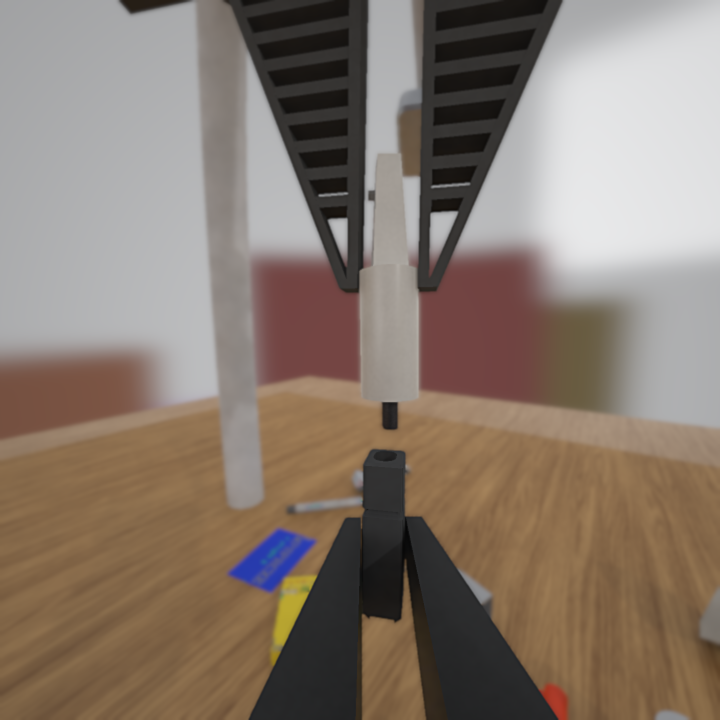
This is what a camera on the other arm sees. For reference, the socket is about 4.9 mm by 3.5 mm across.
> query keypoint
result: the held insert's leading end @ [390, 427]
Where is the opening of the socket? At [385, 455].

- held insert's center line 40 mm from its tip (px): [387, 205]
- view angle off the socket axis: 71°
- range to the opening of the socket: 5.3 cm
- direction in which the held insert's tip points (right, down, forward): [0.01, 1.00, 0.05]
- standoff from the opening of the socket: 2 mm
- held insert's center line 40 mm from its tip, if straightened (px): [391, 206]
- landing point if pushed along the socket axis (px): [389, 438]

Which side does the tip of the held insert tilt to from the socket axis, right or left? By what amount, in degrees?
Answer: right, 1°

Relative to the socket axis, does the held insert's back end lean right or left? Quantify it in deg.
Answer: left, 1°

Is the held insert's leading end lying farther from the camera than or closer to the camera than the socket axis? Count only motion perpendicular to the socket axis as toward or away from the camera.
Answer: farther

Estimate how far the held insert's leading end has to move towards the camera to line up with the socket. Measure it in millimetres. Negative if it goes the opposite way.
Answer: +10

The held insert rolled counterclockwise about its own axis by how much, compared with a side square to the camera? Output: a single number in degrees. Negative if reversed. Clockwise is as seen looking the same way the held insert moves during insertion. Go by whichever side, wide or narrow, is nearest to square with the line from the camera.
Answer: +7

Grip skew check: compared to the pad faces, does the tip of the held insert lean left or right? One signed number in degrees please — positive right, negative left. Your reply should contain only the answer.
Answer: +2

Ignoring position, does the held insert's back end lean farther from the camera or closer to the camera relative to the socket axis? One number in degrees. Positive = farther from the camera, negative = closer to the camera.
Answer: -1

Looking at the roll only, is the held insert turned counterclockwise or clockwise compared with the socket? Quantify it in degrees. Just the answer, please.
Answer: counterclockwise, 13°
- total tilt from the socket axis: 1°
